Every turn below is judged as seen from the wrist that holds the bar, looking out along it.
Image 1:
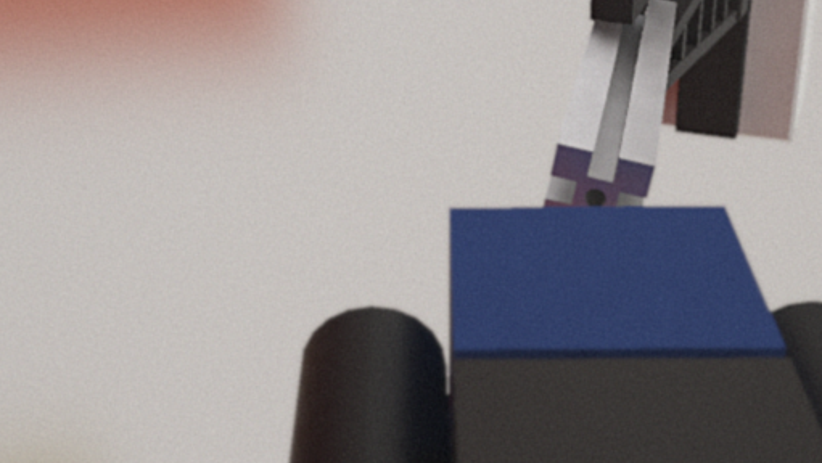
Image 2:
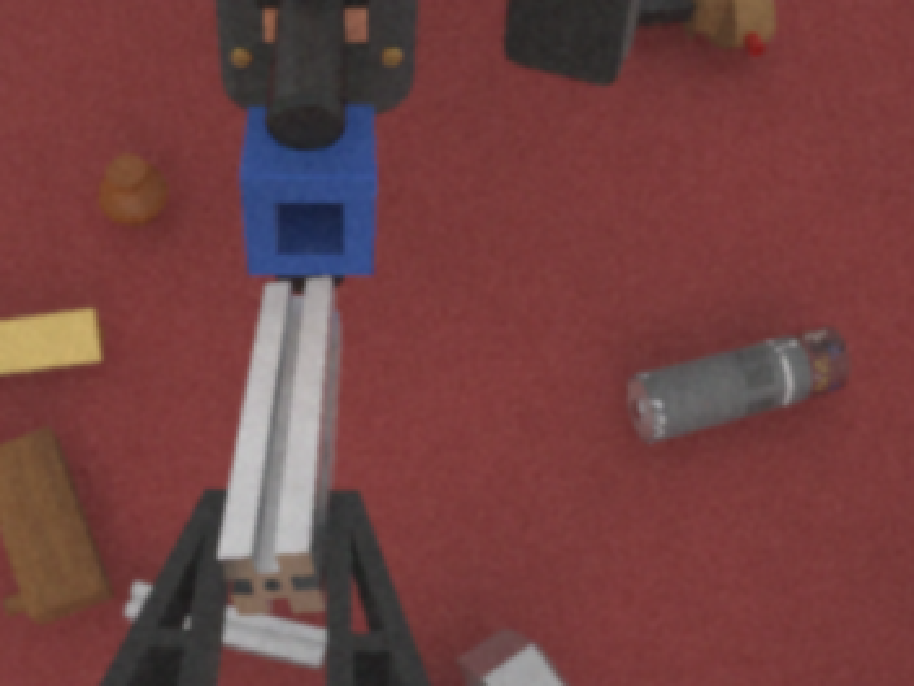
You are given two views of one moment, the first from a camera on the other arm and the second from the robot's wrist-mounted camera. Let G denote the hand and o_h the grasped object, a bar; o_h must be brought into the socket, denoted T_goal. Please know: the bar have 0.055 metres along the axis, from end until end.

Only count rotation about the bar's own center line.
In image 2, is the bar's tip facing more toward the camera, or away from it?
Away

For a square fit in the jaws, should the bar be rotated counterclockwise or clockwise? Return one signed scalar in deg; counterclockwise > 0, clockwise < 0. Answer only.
-9
